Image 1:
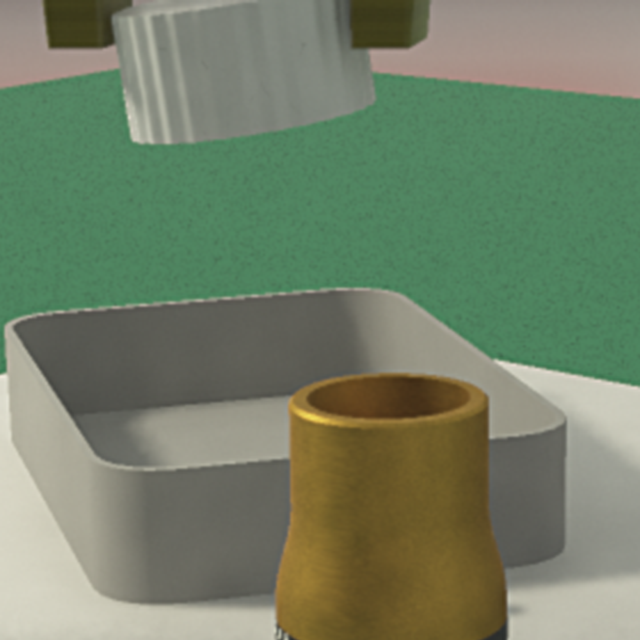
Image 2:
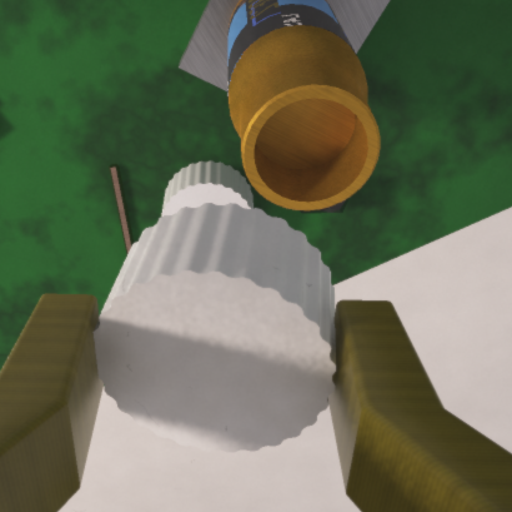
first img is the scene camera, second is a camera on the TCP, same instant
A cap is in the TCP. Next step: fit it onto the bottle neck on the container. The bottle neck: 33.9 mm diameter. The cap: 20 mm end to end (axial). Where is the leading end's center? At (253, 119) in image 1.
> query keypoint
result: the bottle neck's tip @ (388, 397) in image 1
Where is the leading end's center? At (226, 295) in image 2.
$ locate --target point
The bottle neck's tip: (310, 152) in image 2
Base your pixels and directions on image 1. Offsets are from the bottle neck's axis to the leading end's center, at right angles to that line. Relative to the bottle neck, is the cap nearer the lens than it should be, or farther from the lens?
Nearer
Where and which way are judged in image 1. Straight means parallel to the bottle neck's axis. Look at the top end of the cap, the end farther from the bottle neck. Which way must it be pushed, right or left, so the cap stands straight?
Right
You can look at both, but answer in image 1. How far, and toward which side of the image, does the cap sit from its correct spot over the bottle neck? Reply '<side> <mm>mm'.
left 21.3mm
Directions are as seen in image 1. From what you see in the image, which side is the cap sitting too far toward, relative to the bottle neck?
The left
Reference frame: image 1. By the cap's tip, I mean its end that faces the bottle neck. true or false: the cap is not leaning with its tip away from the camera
true
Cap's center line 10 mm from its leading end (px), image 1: (243, 57)
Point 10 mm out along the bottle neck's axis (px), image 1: (387, 339)
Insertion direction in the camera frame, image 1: [0.03, 0.95, 0.32]
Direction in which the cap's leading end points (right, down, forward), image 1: [0.16, 0.95, 0.28]
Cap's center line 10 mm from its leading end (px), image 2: (219, 330)
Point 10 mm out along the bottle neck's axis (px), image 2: (315, 171)
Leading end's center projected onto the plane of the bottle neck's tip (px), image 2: (226, 175)
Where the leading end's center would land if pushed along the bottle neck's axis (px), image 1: (261, 404)
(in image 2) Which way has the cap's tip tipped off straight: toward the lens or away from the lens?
Away from the lens, by 2°.
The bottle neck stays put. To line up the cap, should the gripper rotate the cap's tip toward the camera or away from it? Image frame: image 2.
Rotate the tip 2° toward the camera.
